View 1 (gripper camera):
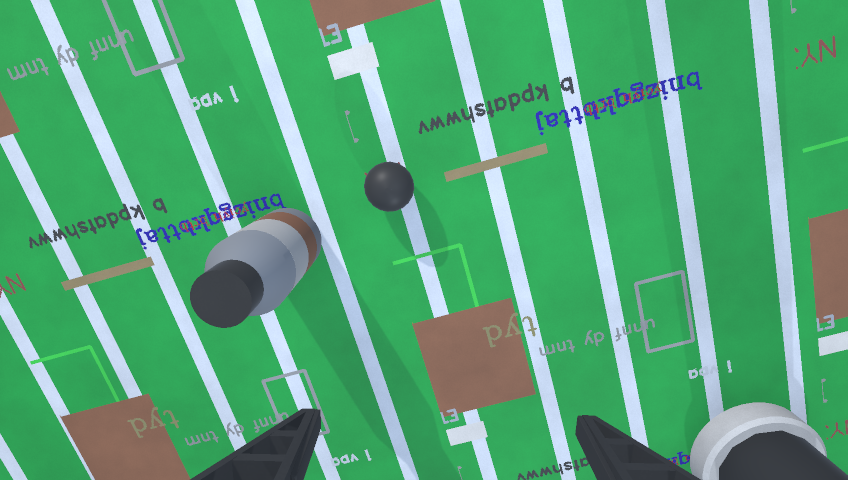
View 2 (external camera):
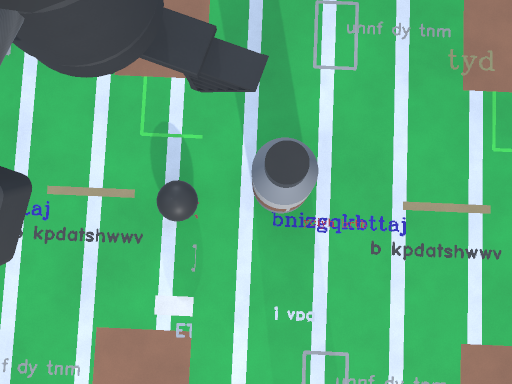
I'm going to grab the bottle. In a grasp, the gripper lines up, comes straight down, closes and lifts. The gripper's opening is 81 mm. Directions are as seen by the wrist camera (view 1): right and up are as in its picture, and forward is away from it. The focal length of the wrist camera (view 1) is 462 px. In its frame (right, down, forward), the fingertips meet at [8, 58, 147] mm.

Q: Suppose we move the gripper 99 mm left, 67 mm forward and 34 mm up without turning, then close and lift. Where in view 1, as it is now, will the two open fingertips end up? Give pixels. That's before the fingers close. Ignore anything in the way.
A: [138, 289] and [313, 294]

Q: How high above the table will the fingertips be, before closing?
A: 103 mm

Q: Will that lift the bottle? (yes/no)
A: yes
